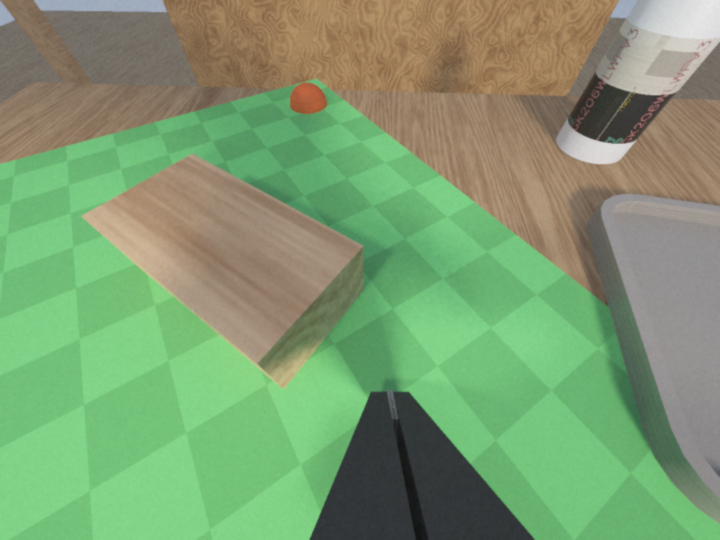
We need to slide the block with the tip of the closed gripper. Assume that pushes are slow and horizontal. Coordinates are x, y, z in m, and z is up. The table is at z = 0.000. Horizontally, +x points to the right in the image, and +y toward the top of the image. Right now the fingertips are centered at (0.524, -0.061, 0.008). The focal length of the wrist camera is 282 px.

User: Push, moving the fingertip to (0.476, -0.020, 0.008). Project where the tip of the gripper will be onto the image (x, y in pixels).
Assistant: (279, 304)

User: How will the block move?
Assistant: It slides along with almost no turn.

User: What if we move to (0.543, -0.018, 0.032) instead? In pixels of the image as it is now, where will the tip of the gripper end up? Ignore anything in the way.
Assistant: (437, 270)
